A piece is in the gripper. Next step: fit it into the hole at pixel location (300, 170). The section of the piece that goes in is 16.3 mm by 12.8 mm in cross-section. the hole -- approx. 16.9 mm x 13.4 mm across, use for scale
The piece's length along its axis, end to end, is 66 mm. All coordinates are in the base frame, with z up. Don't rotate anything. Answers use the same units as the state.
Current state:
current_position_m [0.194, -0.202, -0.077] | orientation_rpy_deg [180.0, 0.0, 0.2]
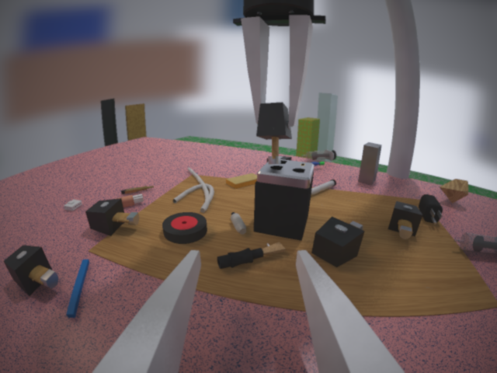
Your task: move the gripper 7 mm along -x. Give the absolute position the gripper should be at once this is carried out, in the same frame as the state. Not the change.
[0.187, -0.202, -0.077]
